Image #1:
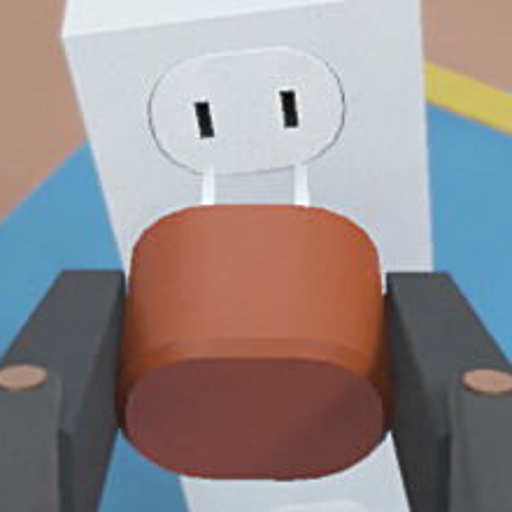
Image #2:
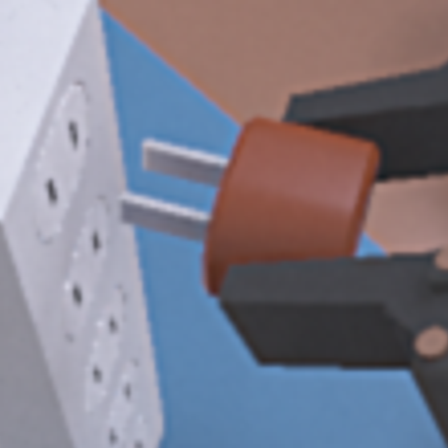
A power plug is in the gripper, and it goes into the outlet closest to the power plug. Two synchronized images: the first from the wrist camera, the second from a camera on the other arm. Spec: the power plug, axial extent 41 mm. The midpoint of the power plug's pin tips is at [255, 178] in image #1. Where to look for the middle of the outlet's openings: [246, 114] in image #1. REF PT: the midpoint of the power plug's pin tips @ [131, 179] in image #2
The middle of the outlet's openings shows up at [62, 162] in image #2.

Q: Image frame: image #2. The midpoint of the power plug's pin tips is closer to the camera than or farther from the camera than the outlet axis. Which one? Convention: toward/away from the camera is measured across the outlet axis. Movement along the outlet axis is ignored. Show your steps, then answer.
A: Image #2: tip at [131, 179], outlet at [62, 162]
Image #1: tip at [255, 178], outlet at [246, 114]
Let g be the gap along the axis, d the offset away from image #2's camera, and s the offset downward in image #2
s ≈ 0.8 mm
In image #2 it looks 12.3 mm out along the axis: 0.96 g + 0.28 d = 12.3
In image #1 it looks 0.6 mm across the axis (right is positive): 0.6 d - 0.8 s = 0.6
Solving: g = 12.2 mm, d = 2.1 mm
Answer: Farther

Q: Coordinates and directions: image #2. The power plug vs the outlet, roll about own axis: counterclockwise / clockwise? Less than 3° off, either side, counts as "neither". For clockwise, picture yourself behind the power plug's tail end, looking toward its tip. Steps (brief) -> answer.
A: Across its tip, its midline runs from [118, 209] to [144, 151]
Matched to the outlet, that would run from [118, 213] to [144, 147]
So it's rolled about 7° clockwise
Answer: Clockwise

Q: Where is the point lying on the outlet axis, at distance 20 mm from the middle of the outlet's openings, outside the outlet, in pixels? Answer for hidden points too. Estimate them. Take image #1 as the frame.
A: [252, 205]

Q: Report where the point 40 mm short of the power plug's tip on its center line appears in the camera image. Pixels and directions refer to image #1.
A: [254, 418]

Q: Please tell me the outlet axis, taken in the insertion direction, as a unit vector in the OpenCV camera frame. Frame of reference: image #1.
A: [-0.03, -0.59, 0.80]

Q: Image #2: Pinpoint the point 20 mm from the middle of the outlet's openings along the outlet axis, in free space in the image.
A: [173, 183]

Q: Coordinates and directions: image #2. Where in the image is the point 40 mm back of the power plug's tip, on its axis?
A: [356, 236]

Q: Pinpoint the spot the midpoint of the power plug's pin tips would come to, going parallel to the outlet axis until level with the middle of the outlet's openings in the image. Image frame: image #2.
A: [65, 167]

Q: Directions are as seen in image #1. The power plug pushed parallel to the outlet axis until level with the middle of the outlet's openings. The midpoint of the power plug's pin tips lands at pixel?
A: [251, 125]
